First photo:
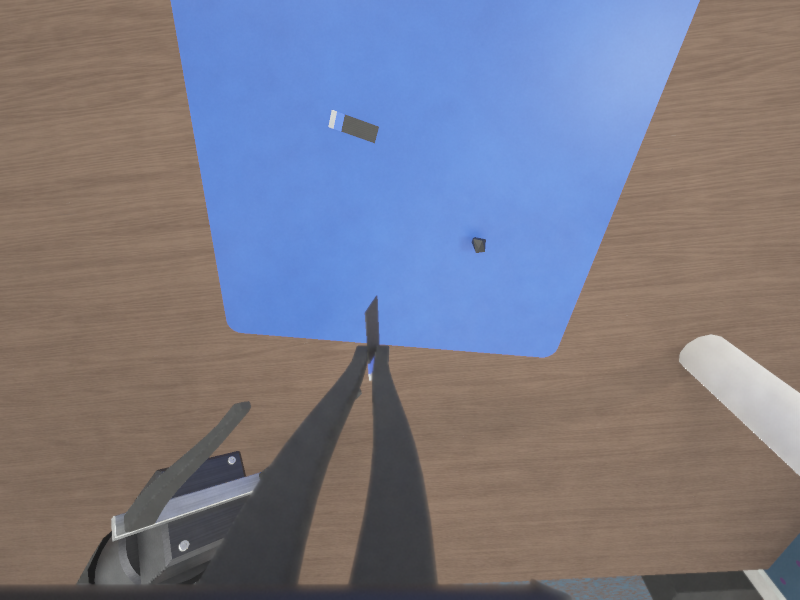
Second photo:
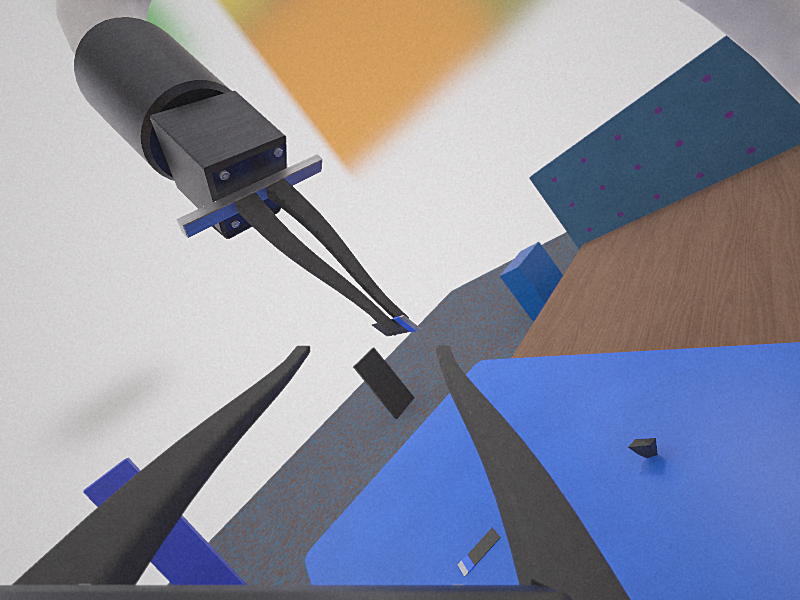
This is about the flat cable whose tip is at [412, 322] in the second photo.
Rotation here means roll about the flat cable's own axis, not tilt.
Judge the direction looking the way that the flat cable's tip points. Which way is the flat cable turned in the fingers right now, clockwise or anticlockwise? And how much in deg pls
18° clockwise
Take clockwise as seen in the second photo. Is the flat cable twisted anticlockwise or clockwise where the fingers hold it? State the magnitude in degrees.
18° anticlockwise
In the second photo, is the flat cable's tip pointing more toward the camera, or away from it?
Toward
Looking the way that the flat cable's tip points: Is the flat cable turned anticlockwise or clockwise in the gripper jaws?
Clockwise
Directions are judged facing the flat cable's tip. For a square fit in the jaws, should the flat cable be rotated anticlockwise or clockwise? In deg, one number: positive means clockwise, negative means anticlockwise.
18
